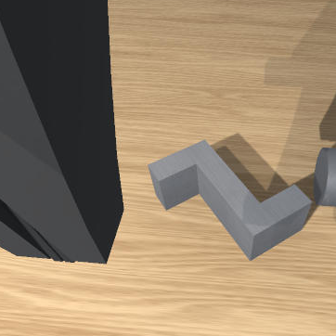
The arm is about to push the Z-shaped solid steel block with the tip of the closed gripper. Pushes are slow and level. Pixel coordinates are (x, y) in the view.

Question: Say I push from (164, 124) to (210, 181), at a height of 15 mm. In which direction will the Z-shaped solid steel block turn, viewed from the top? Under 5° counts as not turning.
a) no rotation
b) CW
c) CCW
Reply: a
